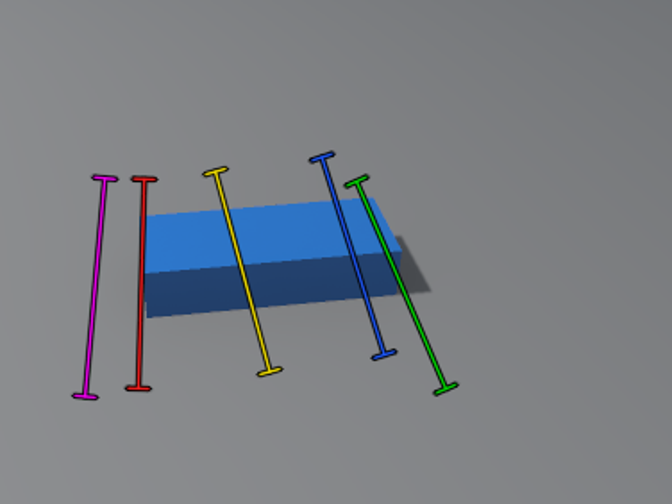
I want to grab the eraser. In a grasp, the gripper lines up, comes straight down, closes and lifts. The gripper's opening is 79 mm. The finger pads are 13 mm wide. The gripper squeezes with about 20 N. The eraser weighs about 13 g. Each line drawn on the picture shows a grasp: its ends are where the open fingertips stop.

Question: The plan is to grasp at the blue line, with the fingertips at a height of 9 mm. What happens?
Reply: It's held firmly, and lifts cleanly.
